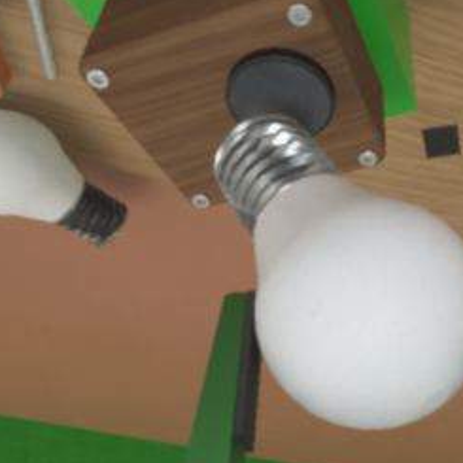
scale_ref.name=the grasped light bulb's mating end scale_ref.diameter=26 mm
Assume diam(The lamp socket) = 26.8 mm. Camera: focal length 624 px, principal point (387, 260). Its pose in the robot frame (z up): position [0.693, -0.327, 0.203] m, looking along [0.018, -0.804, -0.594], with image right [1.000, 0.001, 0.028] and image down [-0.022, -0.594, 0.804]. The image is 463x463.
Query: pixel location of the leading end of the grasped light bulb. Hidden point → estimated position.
(260, 155)
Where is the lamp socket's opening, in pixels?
(280, 103)
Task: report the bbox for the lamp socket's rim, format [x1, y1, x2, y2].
[230, 61, 330, 140]
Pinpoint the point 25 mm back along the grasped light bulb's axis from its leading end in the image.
(305, 218)
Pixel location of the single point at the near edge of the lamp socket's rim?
(286, 62)
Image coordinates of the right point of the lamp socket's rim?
(329, 111)
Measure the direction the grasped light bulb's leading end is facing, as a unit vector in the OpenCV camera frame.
[-0.52, -0.66, 0.54]
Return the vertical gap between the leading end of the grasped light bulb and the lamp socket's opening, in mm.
20.8 mm
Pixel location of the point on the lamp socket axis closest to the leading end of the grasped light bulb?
(274, 157)
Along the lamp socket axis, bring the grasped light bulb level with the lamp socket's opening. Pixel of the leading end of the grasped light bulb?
(267, 101)
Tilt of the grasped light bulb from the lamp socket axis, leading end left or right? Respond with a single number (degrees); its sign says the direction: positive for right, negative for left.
-28.2
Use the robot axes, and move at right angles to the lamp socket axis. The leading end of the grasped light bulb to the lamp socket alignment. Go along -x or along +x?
+x
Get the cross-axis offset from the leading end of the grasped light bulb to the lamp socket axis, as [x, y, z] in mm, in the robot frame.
[3.4, -0.9, 0.0]
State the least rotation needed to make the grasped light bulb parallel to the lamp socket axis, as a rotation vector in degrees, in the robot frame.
[2, -30, 0]
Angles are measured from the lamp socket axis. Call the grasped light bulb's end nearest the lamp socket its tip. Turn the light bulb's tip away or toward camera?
toward
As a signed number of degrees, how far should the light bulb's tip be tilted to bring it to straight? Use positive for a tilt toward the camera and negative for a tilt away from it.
+10.0°
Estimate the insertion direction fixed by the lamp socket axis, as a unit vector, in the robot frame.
[0.00, 0.00, -1.00]
